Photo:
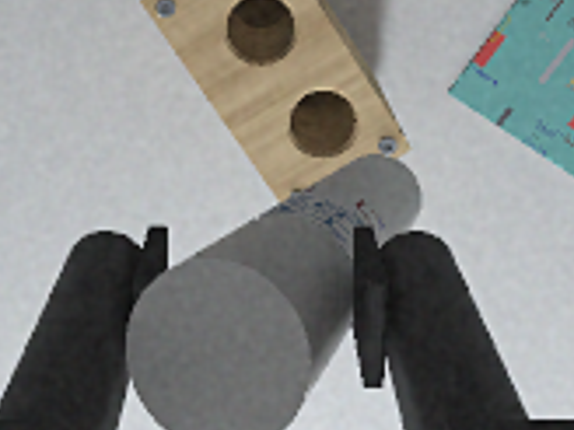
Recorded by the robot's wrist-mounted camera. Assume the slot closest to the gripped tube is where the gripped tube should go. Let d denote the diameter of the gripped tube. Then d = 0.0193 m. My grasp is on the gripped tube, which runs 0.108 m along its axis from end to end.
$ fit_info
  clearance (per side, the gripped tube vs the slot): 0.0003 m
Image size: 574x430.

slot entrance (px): (323, 123)
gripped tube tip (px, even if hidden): (377, 197)
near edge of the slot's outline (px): (314, 92)
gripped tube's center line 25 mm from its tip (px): (358, 216)
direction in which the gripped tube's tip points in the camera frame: [0.28, -0.02, 0.96]
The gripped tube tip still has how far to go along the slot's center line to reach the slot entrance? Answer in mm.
Hard to tell from this far: about 49 to 76 mm. A closer look would help.
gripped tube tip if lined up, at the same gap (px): (346, 224)
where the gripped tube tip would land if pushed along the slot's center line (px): (346, 103)
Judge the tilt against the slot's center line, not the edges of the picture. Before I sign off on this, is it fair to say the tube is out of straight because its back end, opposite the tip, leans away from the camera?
No
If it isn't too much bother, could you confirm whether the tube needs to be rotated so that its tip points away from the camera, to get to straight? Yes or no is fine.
No
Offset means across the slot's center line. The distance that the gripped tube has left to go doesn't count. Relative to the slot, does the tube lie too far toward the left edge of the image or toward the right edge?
It lies too far toward the right edge.
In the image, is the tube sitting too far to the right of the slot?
Yes
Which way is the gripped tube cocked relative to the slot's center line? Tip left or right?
right
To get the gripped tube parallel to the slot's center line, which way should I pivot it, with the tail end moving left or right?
right
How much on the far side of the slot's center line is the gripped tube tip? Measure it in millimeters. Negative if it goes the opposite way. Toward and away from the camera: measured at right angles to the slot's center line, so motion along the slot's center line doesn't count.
-4.2
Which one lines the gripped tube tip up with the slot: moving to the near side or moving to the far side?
far side
